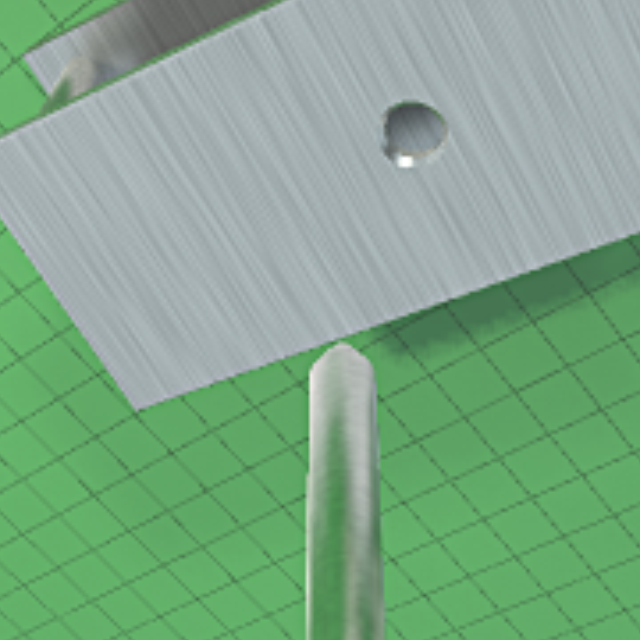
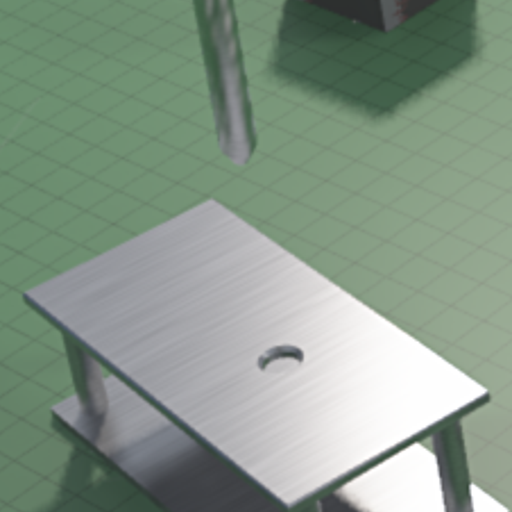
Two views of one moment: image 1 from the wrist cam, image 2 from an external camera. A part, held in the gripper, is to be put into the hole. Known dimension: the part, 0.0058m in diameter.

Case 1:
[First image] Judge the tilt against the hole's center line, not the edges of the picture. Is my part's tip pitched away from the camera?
Yes.
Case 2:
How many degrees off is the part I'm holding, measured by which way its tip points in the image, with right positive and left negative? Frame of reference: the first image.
-11°
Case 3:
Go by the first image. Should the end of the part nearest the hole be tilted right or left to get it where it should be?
right
